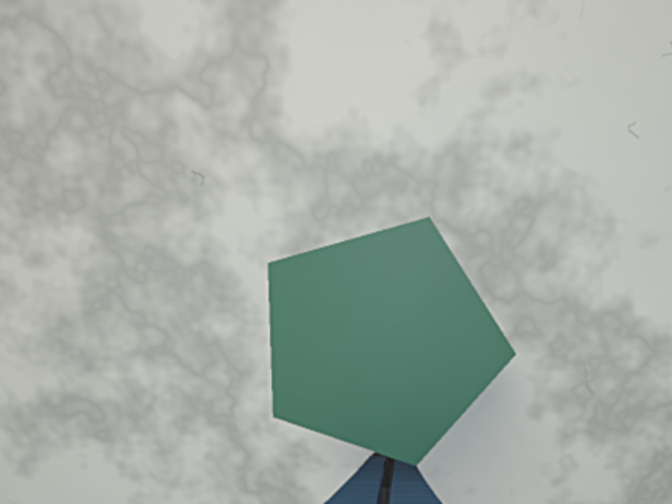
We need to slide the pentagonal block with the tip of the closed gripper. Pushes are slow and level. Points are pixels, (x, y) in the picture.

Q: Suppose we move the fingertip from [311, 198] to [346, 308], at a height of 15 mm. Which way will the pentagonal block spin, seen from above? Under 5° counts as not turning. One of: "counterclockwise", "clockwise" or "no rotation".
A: counterclockwise
